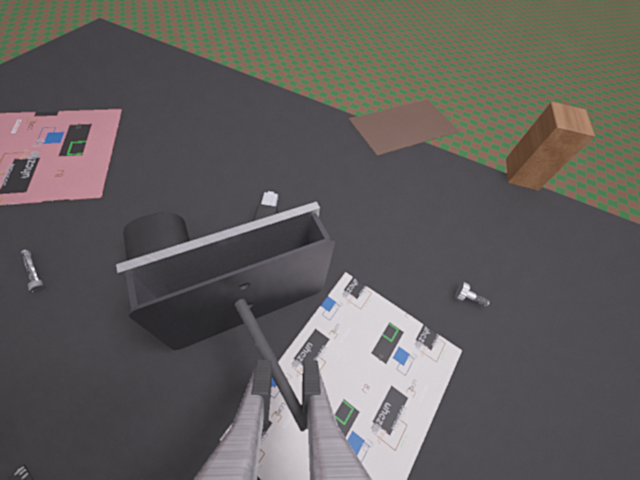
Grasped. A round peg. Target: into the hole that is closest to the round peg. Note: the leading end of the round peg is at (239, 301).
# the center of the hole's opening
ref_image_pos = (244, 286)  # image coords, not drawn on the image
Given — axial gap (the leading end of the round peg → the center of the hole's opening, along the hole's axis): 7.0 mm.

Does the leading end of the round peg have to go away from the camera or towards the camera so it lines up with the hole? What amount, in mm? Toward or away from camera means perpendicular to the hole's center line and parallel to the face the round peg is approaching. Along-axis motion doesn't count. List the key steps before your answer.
Tip at (239, 301), hole at (244, 286)
Gap along the axis ≈ 7.0 mm
Pushed straight in, it lands at (235, 290)
Its miss has a component of 0.7 px away from the camera
Scale that way ≈ 0.73 px/mm
Offset = 0.7 / 0.73 = 1.0 mm
So: 1.0 mm towards

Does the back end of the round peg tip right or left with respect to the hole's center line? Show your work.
Tip at (239, 301)
50 mm back along its center line: (283, 385)
If it were straight, that would be at (271, 392)
The difference has a component of 14.5 px right
At about 2.16 px/mm, that's 14.5 / 2.16 = 6.7 mm
Its back end leans asin(6.7 / 50) = 8° that way, so its tip points left
So: right

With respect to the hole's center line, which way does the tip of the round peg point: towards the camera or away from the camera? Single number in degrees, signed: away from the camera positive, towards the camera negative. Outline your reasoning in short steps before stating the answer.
If it were straight, the round peg would be seen about 68° from end-on
It's seen about 68° from end-on
Its back end leans 68 - 68 = 0°
So: 0
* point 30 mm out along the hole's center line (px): (262, 335)
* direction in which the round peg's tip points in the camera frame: [-0.54, -0.73, 0.42]
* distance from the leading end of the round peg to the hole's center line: 5.5 mm
